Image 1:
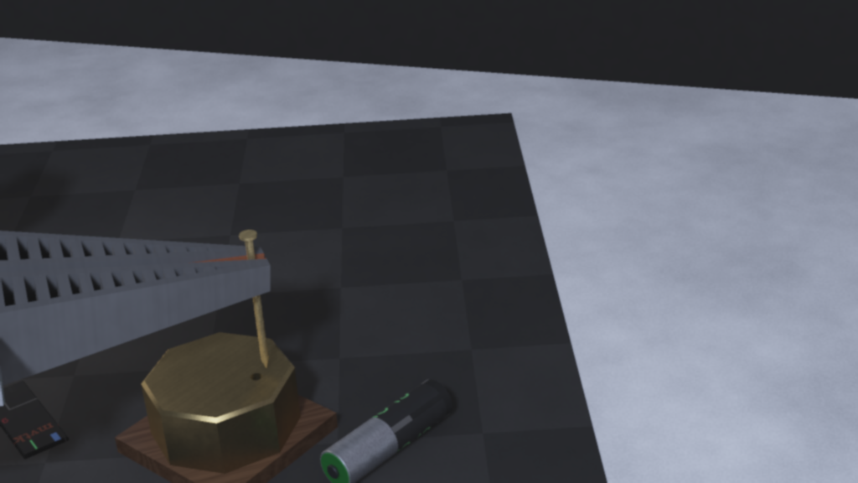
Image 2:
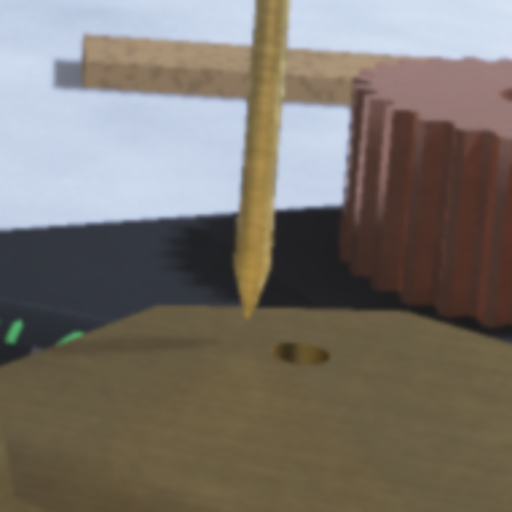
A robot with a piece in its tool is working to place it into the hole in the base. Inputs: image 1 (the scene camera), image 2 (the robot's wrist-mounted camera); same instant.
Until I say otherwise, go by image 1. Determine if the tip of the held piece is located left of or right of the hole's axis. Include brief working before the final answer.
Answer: Bottom at (266, 367), hole at (256, 376)
Gap along the axis ≈ 1.6 mm
Pushed straight in, it lands at (266, 371)
Its miss has a component of 10.9 px right
Scale that way ≈ 3.04 px/mm
Offset = 10.9 / 3.04 = 3.6 mm
Answer: Right
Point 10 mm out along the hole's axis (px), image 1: (252, 351)
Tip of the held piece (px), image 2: (247, 317)
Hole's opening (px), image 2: (300, 353)
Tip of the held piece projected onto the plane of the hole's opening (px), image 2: (246, 340)
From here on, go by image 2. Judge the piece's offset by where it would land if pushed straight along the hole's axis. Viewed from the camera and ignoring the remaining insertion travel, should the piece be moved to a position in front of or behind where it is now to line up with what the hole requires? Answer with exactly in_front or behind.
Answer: in_front
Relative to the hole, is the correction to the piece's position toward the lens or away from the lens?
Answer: Toward the lens
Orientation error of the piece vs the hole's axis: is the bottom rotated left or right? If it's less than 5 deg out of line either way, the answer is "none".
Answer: none
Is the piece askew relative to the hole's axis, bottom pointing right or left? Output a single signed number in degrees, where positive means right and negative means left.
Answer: 0
